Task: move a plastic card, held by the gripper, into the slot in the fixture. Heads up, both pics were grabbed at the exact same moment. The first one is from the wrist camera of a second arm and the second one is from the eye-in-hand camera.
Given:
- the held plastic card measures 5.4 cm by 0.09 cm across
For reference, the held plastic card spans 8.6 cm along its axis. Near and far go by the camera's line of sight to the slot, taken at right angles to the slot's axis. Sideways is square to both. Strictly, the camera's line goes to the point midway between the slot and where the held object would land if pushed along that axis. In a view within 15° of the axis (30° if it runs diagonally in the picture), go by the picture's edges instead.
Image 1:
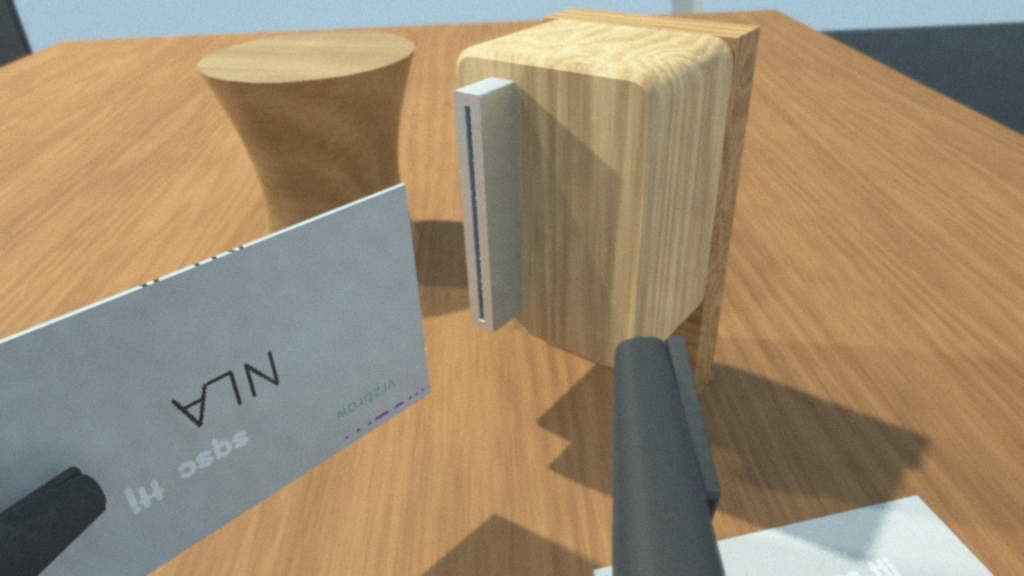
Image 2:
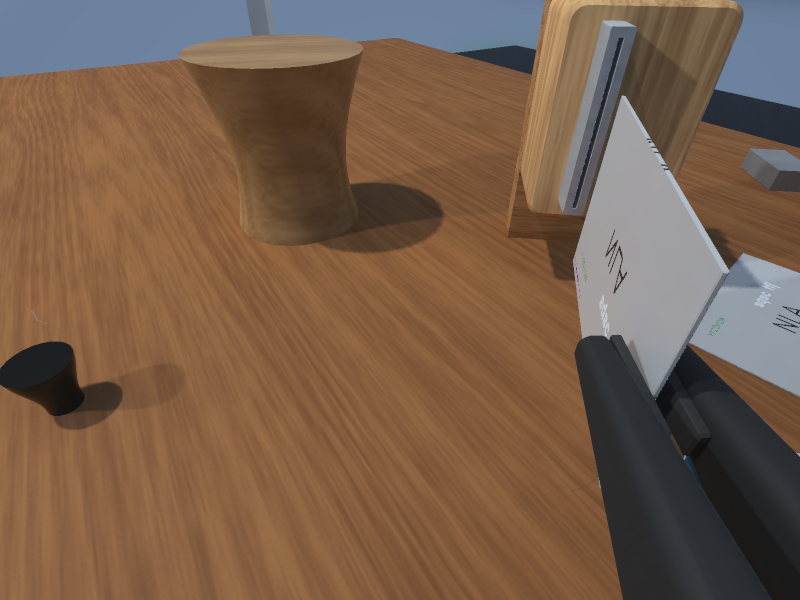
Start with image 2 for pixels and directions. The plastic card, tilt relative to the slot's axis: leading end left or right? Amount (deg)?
Right, 5 degrees
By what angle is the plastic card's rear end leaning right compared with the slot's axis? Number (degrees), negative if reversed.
-5
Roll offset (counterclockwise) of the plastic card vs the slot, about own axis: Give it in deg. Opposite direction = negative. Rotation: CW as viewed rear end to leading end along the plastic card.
0
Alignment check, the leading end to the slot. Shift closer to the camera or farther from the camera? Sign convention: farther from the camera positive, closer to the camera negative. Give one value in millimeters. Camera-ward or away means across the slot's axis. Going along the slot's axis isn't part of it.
-7.5
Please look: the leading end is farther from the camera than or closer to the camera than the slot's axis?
Farther
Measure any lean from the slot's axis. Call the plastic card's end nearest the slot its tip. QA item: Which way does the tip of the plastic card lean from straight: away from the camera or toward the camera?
The tip leans 4° away from the camera.
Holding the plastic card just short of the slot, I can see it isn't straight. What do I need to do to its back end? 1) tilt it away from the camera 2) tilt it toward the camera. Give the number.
1
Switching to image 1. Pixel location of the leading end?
x=418, y=297
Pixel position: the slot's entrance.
x=475, y=222
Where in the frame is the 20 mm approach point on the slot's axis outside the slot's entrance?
x=414, y=257
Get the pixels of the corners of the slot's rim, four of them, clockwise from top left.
x=465, y=110, x=469, y=111, x=483, y=317, x=479, y=316
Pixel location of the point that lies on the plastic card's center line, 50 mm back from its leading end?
x=203, y=409
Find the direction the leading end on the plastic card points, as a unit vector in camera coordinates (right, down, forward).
[0.69, -0.40, 0.61]
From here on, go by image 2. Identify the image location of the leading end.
x=595, y=188
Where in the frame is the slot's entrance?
x=595, y=133
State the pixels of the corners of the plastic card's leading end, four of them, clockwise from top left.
x=620, y=100, x=623, y=101, x=576, y=257, x=573, y=257
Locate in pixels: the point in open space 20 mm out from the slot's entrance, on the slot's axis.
x=609, y=155
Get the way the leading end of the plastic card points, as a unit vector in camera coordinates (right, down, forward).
[0.23, -0.62, 0.75]
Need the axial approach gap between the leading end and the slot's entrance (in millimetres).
19.5 mm
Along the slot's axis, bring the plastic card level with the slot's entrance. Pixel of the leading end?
x=583, y=164
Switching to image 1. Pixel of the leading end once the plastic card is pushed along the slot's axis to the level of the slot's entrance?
x=474, y=261
